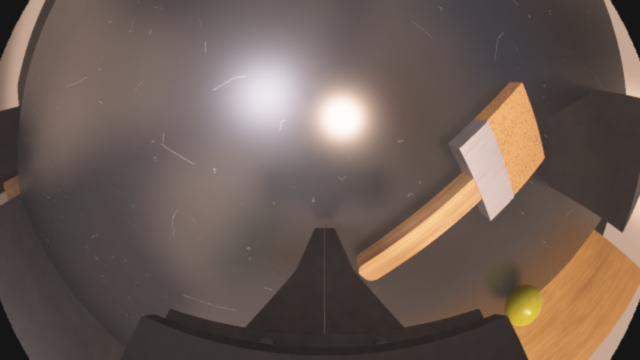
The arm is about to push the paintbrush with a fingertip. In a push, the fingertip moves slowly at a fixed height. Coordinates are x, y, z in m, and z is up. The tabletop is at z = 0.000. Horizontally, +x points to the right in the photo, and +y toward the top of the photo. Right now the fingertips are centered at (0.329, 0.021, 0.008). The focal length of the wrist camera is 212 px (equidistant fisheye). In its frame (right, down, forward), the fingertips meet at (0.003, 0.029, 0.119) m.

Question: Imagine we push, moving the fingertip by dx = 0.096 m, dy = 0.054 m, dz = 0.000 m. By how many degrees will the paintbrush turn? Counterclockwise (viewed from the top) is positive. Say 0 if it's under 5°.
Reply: -14
